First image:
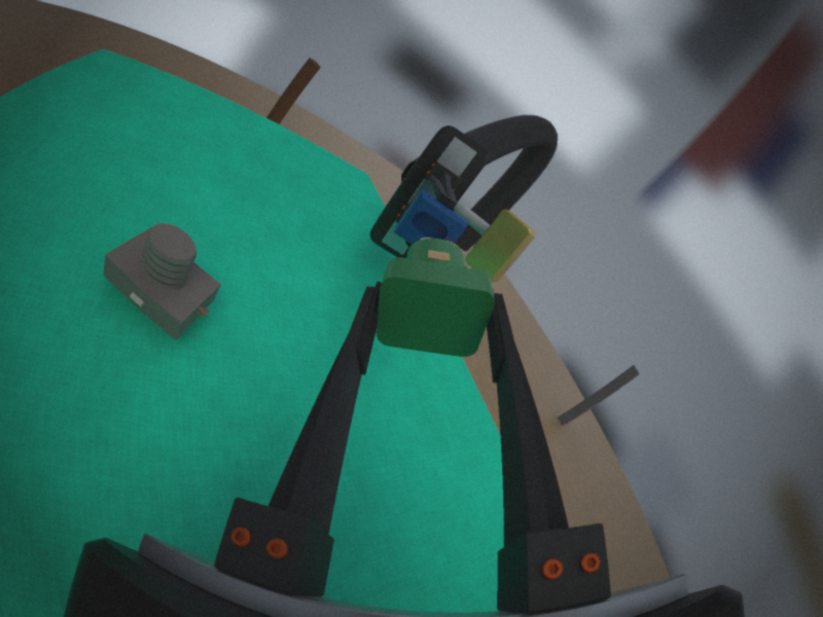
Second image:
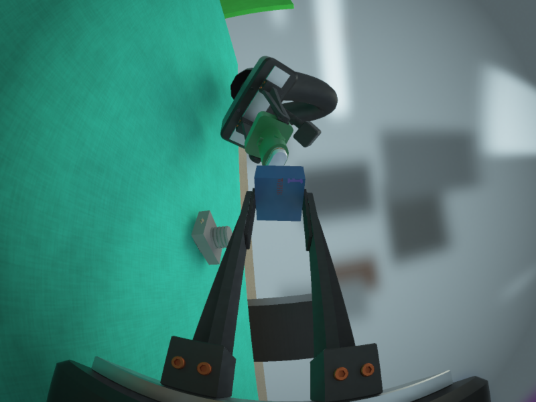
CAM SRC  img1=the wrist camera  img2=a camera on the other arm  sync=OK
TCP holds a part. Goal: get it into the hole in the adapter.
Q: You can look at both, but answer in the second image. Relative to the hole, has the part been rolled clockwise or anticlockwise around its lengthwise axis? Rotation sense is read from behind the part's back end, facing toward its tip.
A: Anticlockwise

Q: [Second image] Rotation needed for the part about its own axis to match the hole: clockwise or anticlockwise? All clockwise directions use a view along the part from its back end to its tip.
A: Clockwise

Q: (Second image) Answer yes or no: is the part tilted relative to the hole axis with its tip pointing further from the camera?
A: Yes

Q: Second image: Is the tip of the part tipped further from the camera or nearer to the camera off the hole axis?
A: Further

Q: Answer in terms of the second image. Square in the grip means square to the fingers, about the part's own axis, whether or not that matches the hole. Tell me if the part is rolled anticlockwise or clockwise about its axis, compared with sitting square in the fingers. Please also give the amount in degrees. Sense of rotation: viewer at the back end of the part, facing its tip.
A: 7° clockwise

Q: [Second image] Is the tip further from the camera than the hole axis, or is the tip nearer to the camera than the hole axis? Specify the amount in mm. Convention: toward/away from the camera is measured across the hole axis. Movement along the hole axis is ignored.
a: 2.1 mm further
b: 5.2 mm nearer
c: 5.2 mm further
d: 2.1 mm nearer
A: b

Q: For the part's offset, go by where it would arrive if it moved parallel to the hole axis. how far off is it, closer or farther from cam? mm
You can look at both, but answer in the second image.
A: closer, 5.2 mm

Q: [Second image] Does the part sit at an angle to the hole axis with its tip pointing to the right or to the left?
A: Right

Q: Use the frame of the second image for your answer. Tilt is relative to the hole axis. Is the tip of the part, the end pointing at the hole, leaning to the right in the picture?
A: Yes
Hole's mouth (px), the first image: (430, 226)
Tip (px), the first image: (436, 248)
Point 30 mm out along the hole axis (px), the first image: (431, 242)
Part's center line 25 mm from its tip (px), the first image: (435, 276)
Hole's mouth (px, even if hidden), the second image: (280, 187)
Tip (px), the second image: (276, 163)
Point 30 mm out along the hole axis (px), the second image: (281, 165)
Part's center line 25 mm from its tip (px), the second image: (271, 147)
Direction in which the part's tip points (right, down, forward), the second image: [0.14, 0.66, -0.74]
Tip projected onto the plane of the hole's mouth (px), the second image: (276, 180)
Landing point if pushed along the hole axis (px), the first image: (434, 236)
